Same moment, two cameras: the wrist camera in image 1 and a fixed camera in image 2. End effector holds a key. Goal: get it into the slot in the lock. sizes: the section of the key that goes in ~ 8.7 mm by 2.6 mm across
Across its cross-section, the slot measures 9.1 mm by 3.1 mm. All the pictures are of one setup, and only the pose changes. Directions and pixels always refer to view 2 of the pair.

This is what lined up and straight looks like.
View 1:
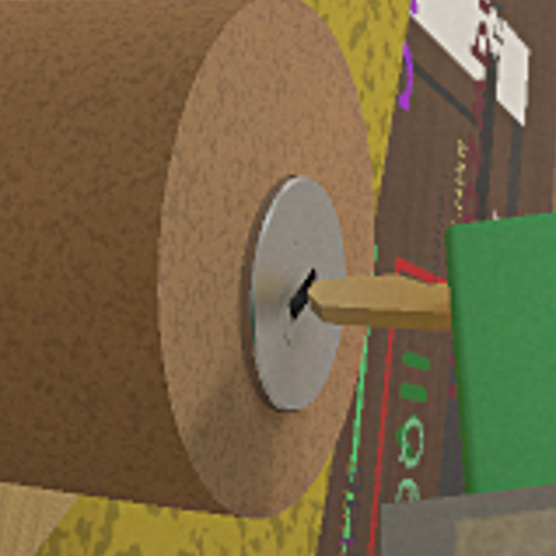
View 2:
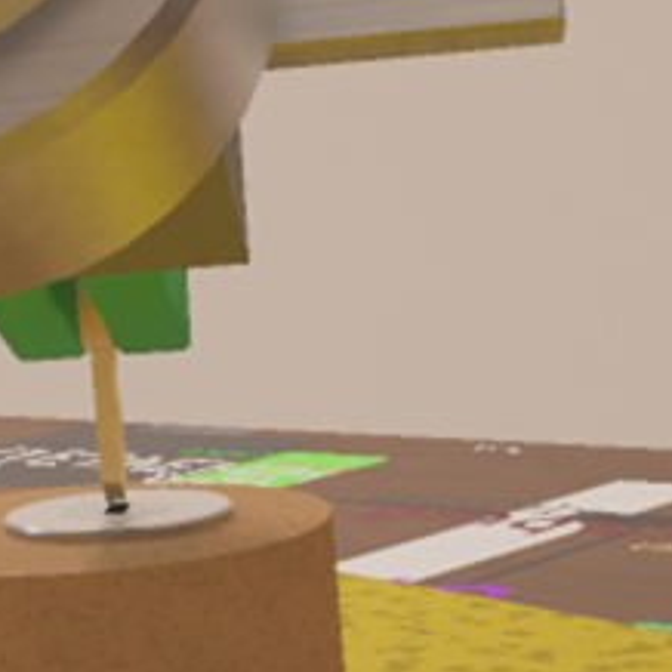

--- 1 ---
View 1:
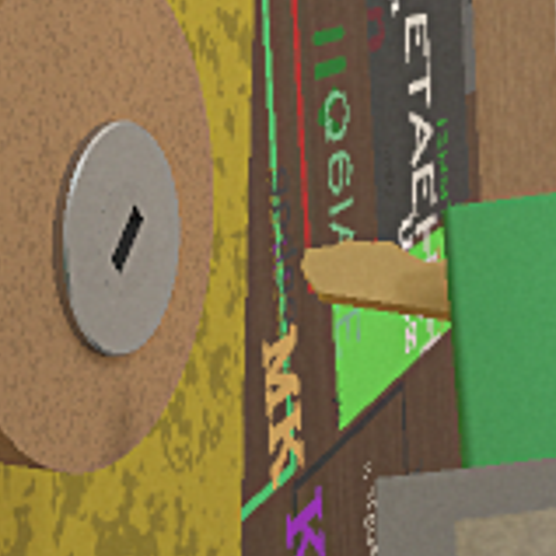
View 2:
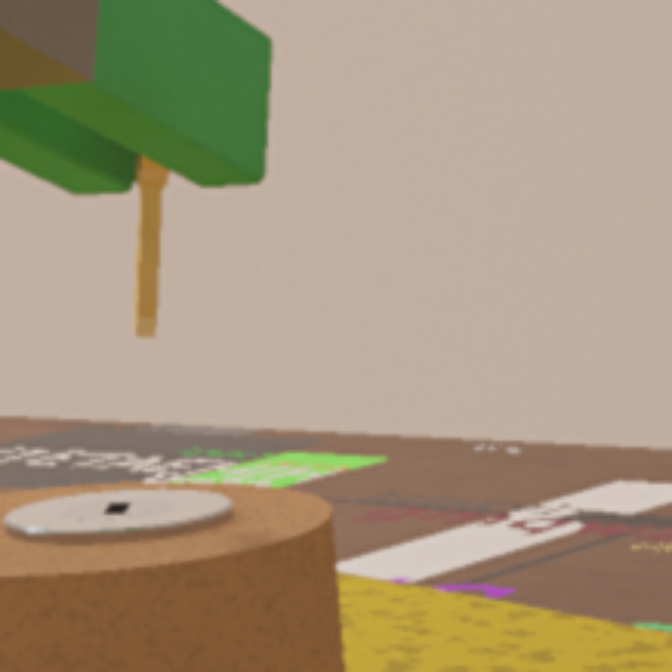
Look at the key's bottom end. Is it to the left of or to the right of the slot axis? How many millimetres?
5.5 mm right

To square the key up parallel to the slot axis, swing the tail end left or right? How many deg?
7 degrees left

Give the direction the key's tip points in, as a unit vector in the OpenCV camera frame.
[-0.02, 0.99, 0.12]
